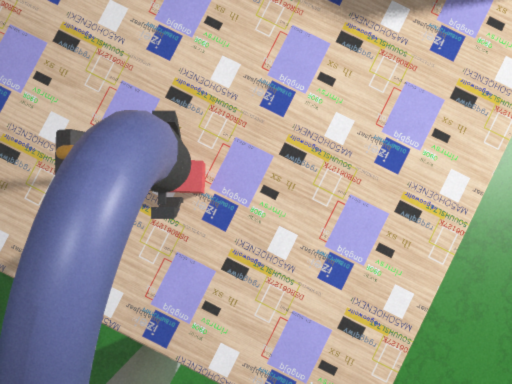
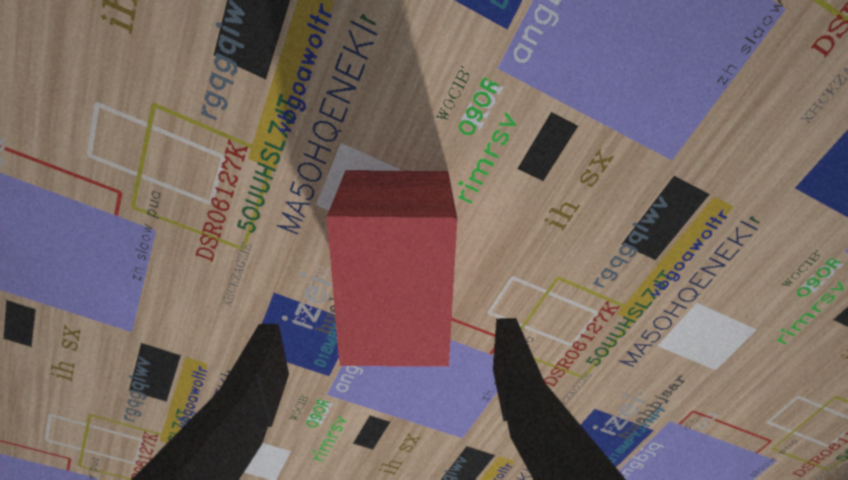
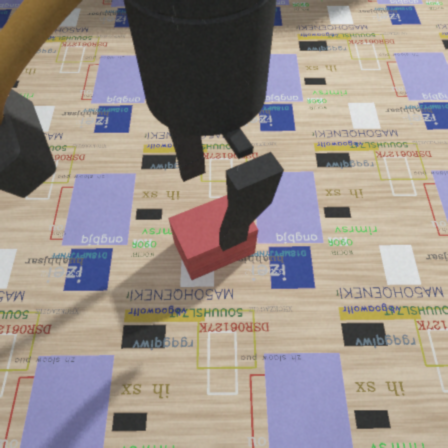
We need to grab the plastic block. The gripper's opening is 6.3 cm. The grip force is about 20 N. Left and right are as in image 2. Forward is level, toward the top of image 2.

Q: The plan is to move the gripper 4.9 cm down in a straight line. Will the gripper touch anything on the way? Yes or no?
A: No
